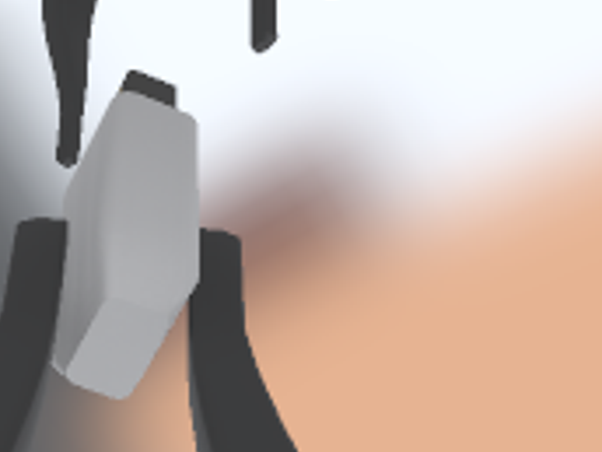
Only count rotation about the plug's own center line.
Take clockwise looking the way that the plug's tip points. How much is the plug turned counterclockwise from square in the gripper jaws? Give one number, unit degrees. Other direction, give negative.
-20
